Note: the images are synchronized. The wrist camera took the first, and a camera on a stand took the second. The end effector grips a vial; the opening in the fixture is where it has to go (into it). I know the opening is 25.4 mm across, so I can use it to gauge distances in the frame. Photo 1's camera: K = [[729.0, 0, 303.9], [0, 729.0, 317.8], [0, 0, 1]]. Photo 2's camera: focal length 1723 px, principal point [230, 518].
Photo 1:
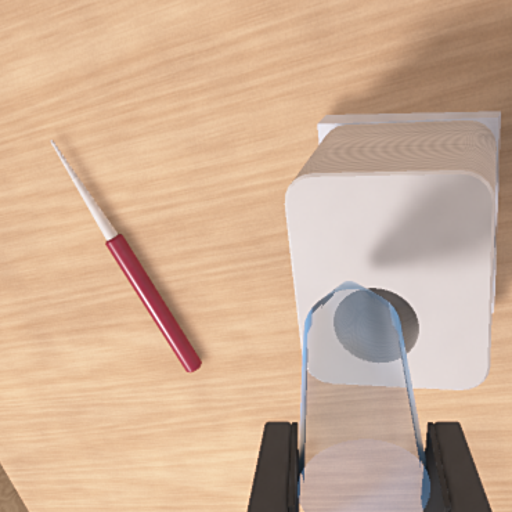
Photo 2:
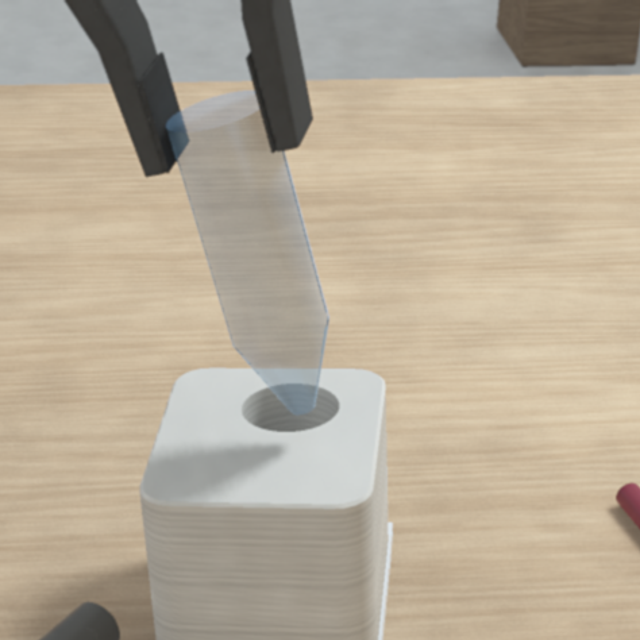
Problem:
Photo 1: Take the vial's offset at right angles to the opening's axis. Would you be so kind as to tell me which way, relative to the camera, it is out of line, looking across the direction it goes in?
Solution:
Toward the camera
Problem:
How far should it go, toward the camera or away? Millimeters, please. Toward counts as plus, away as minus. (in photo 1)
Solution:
-14 mm
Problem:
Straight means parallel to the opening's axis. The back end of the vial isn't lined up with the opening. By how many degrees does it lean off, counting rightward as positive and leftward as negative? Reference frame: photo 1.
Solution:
+11.8°
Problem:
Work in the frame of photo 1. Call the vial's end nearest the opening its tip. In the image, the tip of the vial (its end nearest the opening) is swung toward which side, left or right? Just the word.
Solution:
left
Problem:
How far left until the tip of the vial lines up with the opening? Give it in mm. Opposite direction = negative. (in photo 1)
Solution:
-10
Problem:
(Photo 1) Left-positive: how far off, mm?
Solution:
10 mm
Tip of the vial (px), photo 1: [349, 290]
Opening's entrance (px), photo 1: [375, 326]
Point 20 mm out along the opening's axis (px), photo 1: [365, 363]
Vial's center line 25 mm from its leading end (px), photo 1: [352, 338]
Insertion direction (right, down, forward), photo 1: [0.23, -0.49, 0.84]
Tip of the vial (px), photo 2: [302, 408]
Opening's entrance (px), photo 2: [290, 407]
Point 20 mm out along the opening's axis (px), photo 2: [286, 337]
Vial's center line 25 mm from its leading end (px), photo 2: [277, 318]
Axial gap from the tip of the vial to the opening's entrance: 9 mm
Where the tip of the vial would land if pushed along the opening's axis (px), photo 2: [304, 439]
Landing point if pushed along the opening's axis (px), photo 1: [354, 276]
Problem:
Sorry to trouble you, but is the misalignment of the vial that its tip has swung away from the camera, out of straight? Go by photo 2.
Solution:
No
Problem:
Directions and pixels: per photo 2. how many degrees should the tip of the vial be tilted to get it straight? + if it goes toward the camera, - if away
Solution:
-3.0°
